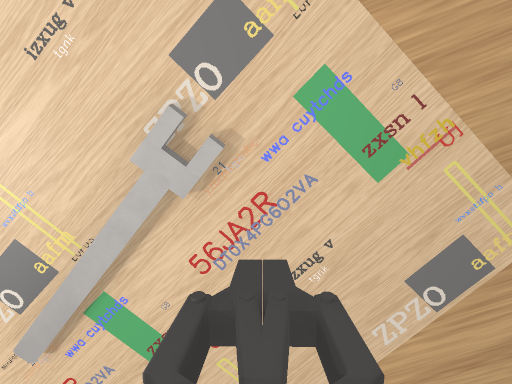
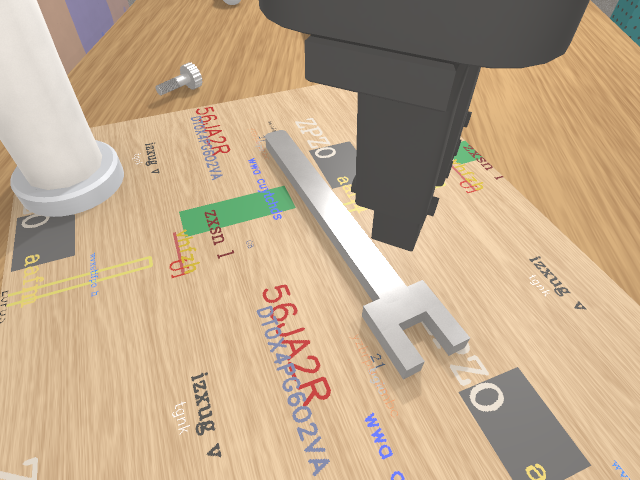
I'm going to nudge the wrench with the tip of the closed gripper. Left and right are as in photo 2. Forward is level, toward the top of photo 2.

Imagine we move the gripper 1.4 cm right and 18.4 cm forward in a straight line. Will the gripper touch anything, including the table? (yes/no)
no
